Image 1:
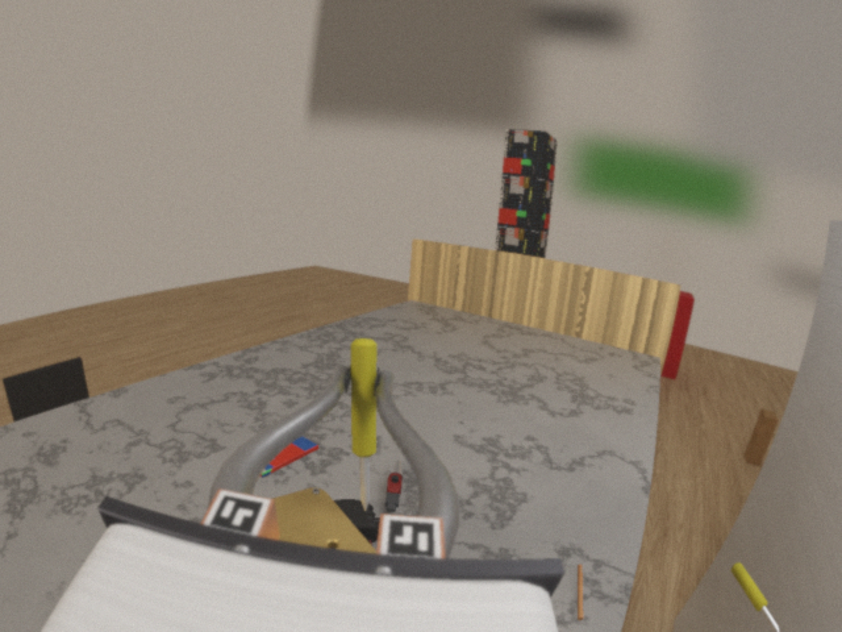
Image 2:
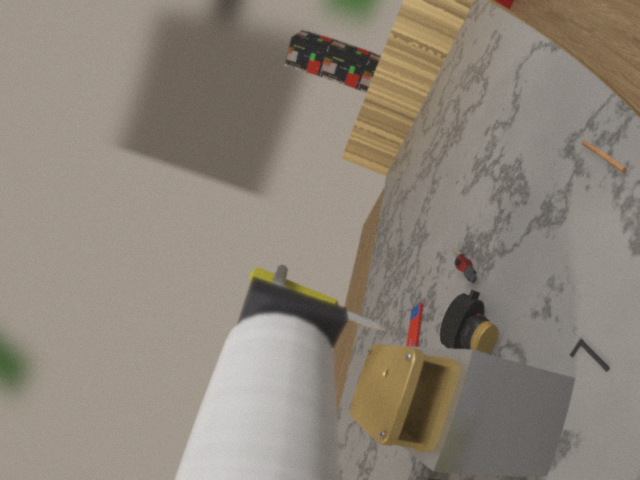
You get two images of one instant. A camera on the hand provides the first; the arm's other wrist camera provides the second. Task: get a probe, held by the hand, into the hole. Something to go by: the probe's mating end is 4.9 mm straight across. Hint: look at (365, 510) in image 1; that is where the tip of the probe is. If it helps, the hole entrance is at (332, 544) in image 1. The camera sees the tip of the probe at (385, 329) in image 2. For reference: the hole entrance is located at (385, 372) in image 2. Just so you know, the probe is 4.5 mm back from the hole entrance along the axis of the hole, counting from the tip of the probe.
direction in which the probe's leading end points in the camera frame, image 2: [0.92, 0.36, -0.18]

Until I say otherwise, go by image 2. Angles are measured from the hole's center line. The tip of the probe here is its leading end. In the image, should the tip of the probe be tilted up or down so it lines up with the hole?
up

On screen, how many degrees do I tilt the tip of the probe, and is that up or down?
4°, up

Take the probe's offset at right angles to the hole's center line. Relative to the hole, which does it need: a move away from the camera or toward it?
toward

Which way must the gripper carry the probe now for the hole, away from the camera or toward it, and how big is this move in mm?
Toward the camera, 11.3 mm.
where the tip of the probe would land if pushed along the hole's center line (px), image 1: (365, 516)

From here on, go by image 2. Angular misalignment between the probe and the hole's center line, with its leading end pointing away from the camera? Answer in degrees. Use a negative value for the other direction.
-12

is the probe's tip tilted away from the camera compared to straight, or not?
no
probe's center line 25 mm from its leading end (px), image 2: (346, 314)
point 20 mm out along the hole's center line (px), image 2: (352, 362)
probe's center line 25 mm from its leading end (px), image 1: (364, 466)
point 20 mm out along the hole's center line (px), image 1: (331, 514)
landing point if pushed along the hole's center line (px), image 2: (392, 331)
